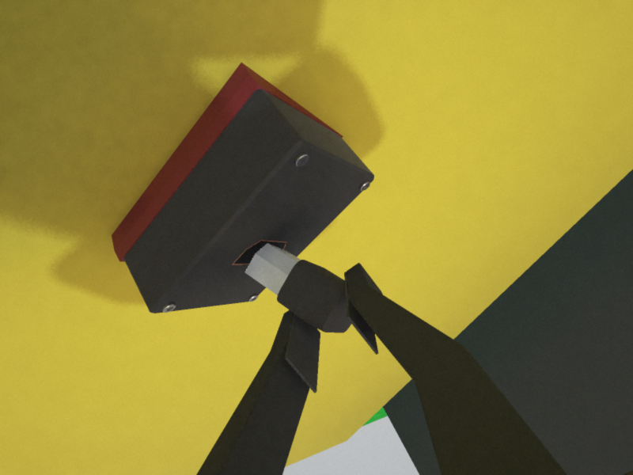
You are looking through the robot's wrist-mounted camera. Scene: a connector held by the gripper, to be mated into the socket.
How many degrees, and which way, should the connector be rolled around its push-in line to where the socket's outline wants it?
11° counterclockwise.
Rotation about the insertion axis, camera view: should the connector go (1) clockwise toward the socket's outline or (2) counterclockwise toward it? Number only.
2
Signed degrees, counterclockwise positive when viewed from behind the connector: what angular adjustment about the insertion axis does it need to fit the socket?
+11
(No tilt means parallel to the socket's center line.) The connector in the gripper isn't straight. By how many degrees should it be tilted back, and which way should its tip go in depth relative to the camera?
11°, tip toward the camera
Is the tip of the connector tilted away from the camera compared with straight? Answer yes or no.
yes
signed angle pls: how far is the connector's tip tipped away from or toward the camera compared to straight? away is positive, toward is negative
+11°
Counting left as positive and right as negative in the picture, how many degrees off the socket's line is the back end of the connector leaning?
-19°
